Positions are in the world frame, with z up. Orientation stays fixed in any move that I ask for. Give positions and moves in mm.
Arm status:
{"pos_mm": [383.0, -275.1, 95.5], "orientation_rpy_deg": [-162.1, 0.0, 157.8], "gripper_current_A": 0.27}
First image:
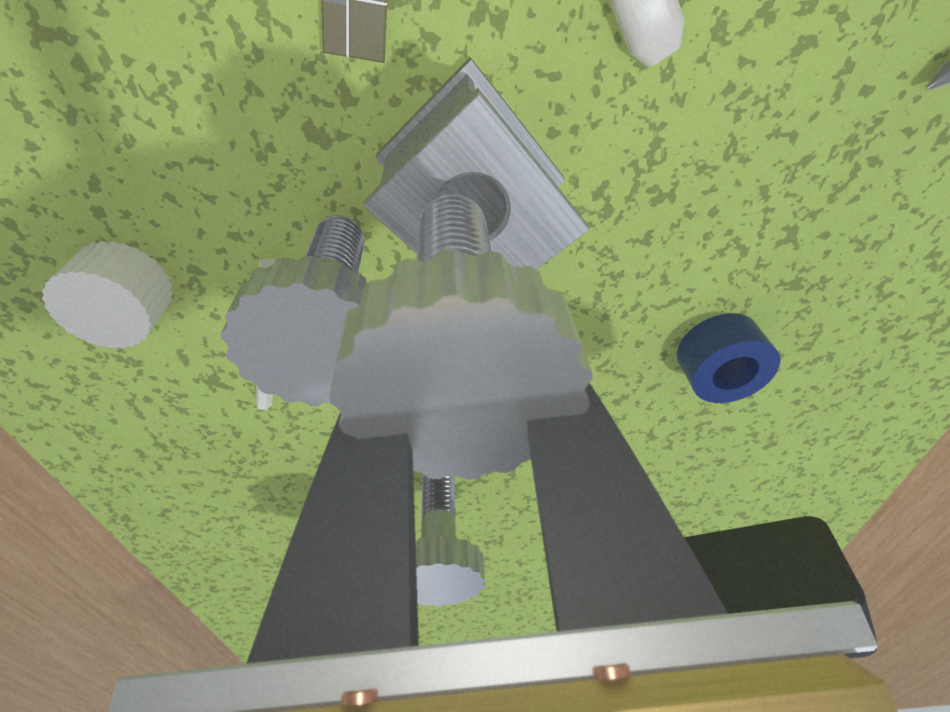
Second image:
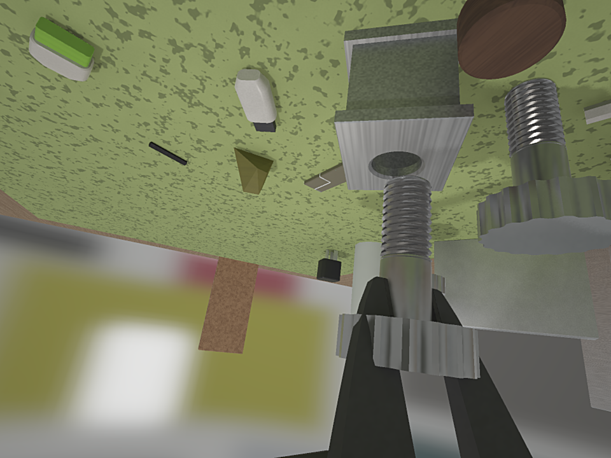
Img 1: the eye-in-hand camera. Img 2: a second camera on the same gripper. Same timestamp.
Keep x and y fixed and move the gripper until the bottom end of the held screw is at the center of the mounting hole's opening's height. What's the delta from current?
[0.0, 0.0, -7.4]
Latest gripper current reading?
0.27 A
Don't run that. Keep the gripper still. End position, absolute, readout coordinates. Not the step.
[383.0, -275.1, 95.5]
